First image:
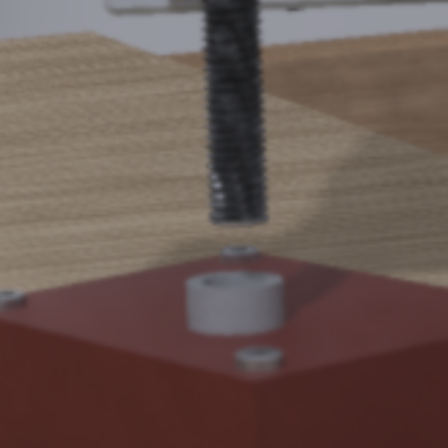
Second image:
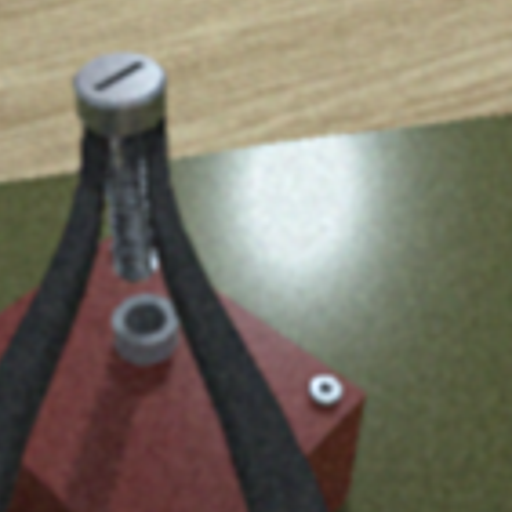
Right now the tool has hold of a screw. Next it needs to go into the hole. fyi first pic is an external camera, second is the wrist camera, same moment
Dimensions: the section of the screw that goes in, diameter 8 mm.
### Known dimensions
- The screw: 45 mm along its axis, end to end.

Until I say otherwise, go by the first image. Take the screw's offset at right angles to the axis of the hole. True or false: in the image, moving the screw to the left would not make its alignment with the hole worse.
True
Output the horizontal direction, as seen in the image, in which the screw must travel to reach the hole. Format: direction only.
left
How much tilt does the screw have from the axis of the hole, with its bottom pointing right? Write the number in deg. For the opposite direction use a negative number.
-1
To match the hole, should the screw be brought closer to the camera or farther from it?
Farther
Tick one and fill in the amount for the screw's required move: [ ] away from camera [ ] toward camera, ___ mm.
Away from camera, 5.0 mm
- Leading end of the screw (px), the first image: [238, 221]
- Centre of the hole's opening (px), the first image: [233, 280]
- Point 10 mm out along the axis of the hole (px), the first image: [229, 206]
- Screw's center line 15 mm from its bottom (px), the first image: [234, 108]
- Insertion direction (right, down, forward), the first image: [0.09, 0.99, 0.14]
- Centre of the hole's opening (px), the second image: [145, 318]
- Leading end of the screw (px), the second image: [135, 268]
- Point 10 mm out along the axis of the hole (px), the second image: [143, 282]
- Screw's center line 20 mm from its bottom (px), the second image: [129, 190]
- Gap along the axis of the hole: 0.88 cm
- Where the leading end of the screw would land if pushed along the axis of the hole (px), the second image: [137, 299]
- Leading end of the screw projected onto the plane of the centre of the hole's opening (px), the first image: [242, 288]
